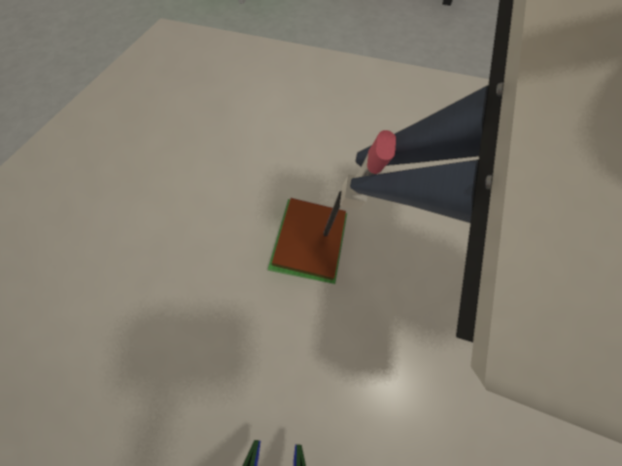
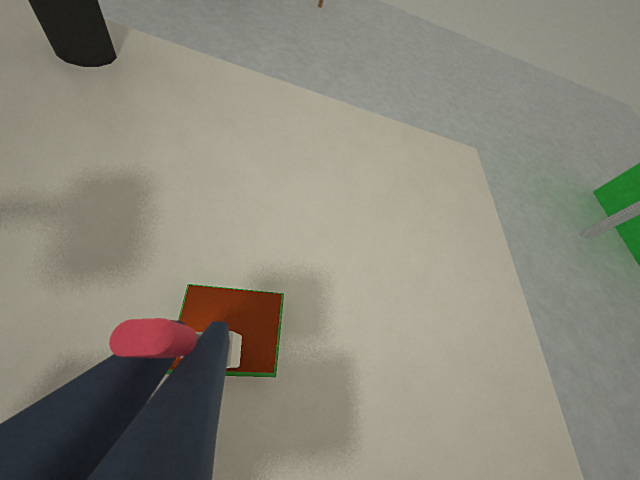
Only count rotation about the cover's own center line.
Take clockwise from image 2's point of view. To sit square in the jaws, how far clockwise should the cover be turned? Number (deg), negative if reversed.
4

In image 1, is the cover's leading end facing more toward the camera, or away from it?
Away
